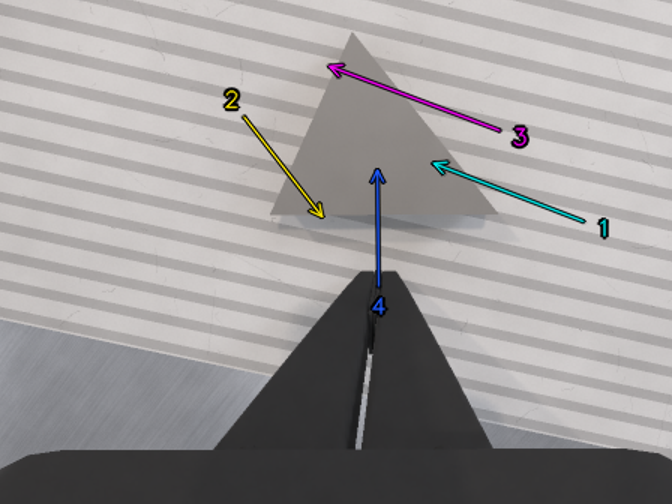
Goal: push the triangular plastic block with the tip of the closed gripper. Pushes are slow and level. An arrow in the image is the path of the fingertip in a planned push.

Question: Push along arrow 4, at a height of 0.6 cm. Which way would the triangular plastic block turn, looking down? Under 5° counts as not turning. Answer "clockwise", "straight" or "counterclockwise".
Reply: straight

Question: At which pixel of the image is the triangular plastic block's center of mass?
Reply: [375, 152]

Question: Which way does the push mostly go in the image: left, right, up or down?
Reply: up
